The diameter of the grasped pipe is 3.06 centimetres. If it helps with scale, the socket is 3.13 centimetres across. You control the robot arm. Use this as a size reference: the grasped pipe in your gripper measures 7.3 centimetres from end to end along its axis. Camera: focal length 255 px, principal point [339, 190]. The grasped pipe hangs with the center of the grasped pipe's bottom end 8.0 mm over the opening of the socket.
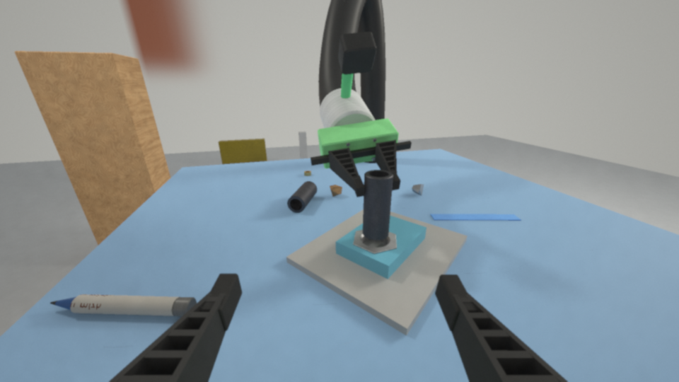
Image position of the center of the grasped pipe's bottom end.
[375, 232]
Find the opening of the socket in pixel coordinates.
[375, 238]
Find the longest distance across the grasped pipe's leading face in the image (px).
26 px
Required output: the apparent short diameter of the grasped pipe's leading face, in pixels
14 px
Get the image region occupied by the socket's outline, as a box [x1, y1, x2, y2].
[361, 231, 388, 246]
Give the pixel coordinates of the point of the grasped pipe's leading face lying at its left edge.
[362, 231]
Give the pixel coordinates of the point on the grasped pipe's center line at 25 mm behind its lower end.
[376, 214]
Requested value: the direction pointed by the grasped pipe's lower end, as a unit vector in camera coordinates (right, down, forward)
[0.01, 0.93, 0.38]
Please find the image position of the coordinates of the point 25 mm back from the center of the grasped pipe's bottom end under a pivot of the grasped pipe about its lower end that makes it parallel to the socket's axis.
[376, 214]
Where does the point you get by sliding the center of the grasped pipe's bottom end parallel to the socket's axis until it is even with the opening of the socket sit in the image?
[375, 238]
